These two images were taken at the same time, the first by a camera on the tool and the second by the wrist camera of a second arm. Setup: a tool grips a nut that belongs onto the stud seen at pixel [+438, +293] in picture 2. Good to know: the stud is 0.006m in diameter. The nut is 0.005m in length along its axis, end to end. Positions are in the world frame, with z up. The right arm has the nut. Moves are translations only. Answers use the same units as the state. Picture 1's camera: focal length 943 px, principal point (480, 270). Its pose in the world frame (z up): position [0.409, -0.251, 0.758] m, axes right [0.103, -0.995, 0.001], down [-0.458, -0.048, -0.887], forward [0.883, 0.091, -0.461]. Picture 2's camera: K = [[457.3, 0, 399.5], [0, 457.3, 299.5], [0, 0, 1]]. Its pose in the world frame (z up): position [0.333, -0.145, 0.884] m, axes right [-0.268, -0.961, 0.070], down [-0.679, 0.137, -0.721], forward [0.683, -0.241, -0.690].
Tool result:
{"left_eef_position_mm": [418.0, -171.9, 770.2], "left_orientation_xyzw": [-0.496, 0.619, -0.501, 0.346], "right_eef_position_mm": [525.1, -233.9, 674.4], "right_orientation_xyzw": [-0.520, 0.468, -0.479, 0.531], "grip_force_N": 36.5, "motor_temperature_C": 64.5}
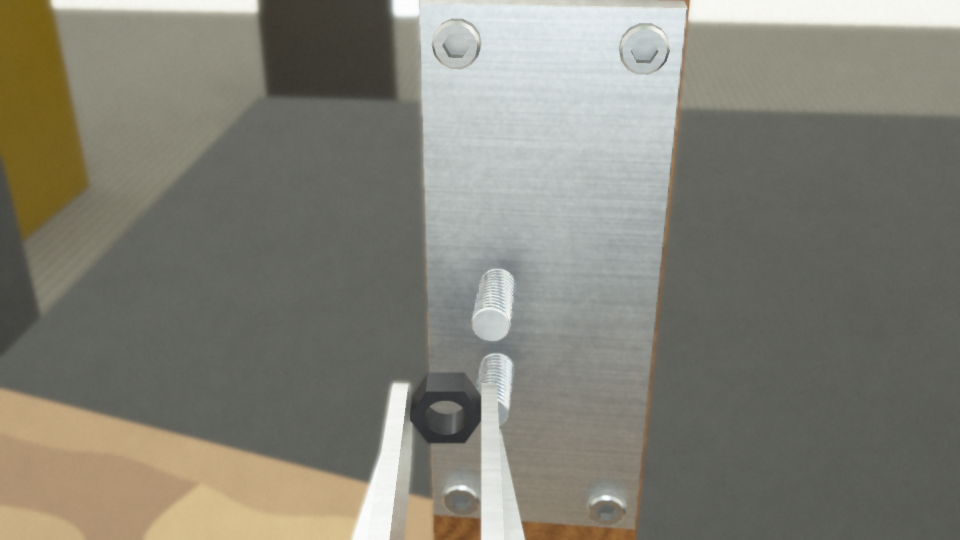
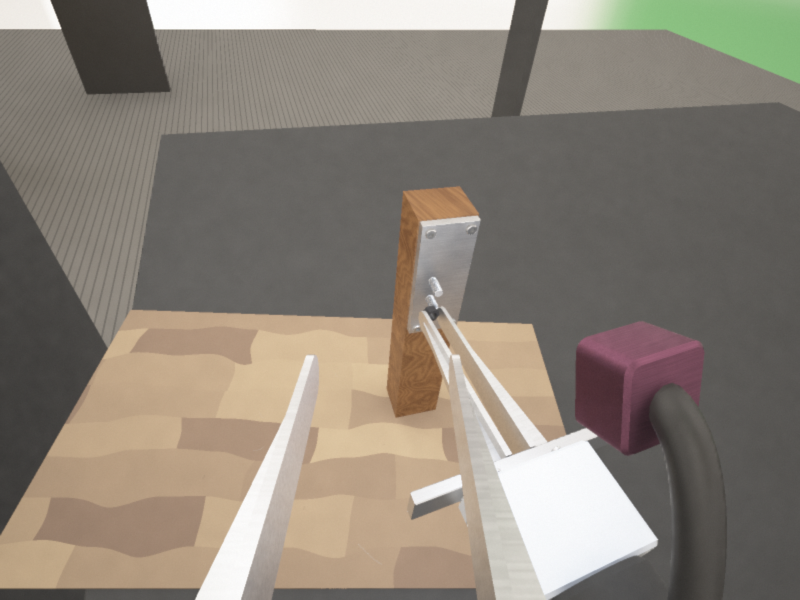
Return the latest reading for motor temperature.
64.5 C
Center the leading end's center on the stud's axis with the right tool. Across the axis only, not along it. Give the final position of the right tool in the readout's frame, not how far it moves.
[525.1, -240.3, 685.7]
